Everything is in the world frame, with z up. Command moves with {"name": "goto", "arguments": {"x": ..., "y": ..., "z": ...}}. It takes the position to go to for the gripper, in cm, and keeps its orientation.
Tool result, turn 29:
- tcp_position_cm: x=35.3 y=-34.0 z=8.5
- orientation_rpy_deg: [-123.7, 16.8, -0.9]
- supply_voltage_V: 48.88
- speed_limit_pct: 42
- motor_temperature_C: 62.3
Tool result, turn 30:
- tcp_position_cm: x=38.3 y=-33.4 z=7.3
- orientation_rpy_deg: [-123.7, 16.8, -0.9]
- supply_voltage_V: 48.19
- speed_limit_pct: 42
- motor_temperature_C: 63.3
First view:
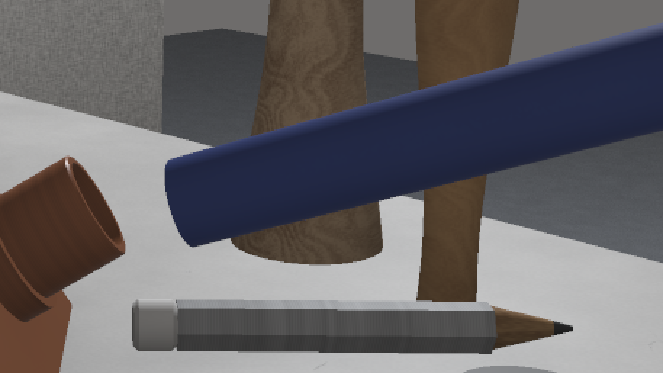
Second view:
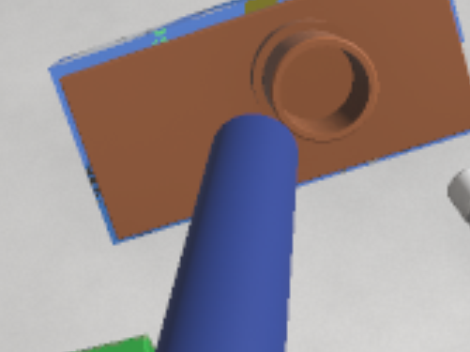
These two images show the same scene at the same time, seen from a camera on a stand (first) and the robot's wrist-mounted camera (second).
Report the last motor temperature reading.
63.3 C
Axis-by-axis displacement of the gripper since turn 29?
x=3.0 y=0.6 z=-1.2
